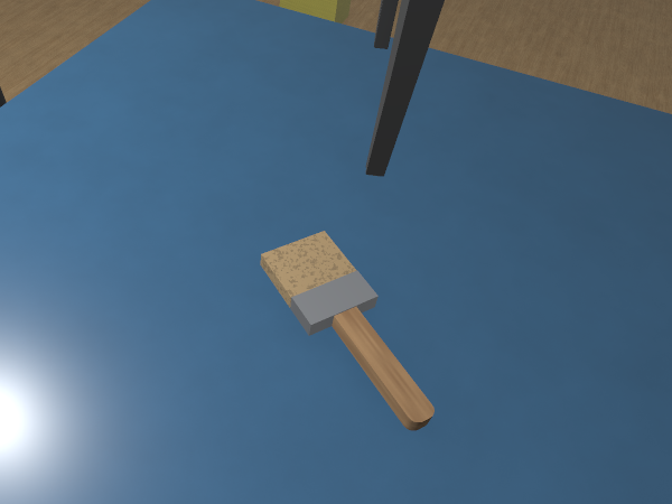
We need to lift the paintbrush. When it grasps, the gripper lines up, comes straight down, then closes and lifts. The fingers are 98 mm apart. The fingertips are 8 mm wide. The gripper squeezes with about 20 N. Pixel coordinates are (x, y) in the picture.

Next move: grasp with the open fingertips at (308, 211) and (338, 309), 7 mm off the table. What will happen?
A finger hits the paintbrush on the way in.
